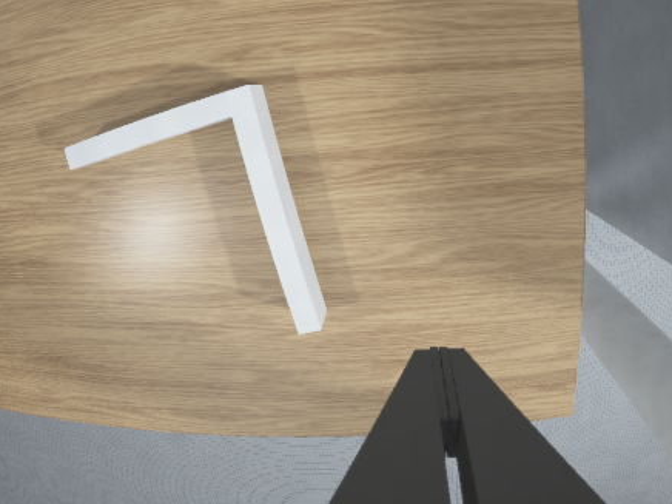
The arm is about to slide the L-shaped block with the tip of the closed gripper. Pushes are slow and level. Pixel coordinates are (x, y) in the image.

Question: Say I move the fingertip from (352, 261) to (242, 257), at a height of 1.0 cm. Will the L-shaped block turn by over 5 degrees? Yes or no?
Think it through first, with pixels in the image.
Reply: In the image, it goes mostly left.
The center of mass is at (219, 174).
The push's line passes below the center of mass.
Pushing left, below the center of mass, turns it clockwise.
Answer: Yes
